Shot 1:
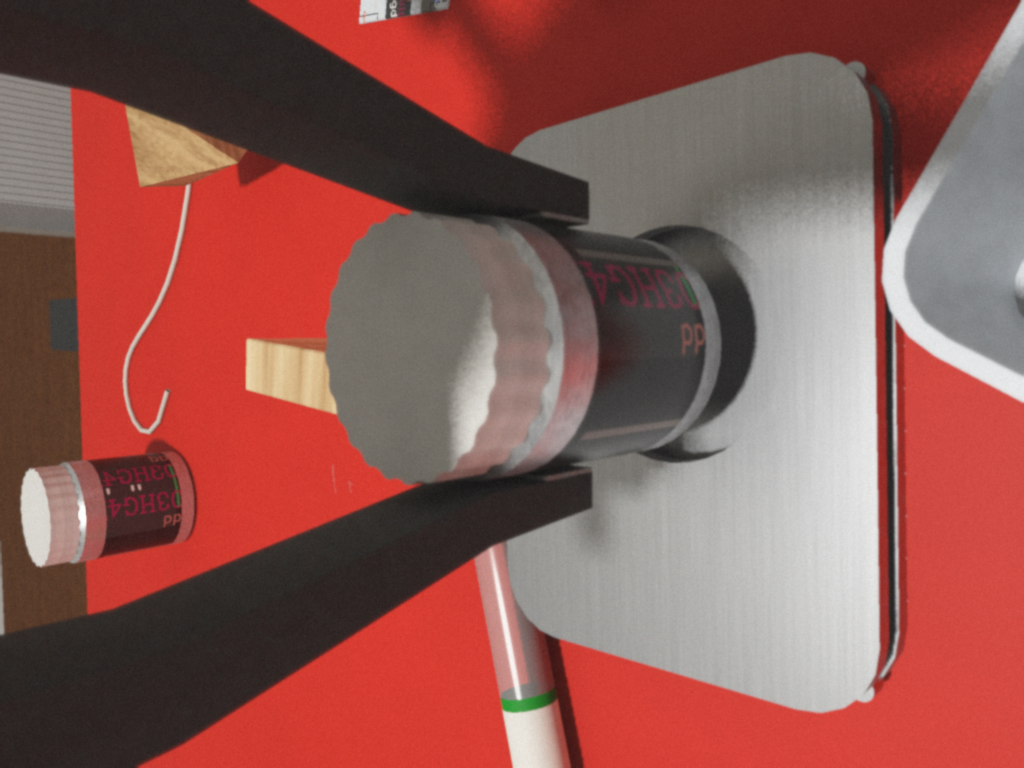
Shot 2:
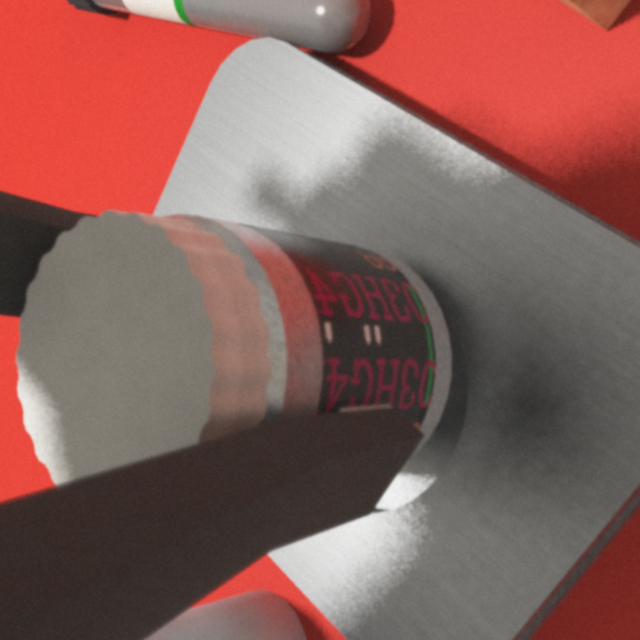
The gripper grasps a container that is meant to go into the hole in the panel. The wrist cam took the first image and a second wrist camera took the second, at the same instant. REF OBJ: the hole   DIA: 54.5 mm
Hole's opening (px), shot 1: (667, 345)
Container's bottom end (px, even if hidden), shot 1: (630, 346)
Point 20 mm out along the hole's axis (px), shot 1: (616, 345)
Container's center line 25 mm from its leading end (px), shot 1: (559, 347)
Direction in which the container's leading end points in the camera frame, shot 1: [0.69, -0.05, 0.72]
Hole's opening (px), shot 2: (351, 389)
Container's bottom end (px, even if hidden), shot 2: (349, 365)
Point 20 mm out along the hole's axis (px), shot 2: (295, 390)
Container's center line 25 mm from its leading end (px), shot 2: (275, 364)
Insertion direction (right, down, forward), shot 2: [0.67, -0.03, 0.74]
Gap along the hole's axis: 6 mm
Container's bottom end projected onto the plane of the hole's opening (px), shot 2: (365, 365)
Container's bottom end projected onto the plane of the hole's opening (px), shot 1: (644, 345)
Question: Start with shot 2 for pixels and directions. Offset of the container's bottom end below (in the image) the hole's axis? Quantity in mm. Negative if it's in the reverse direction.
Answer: -5
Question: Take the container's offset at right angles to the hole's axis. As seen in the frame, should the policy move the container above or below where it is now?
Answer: Below
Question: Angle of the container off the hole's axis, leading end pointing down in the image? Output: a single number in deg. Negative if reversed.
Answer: 0.0
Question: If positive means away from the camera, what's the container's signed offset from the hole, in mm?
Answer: -4 mm
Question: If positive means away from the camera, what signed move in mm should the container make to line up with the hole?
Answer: +4 mm
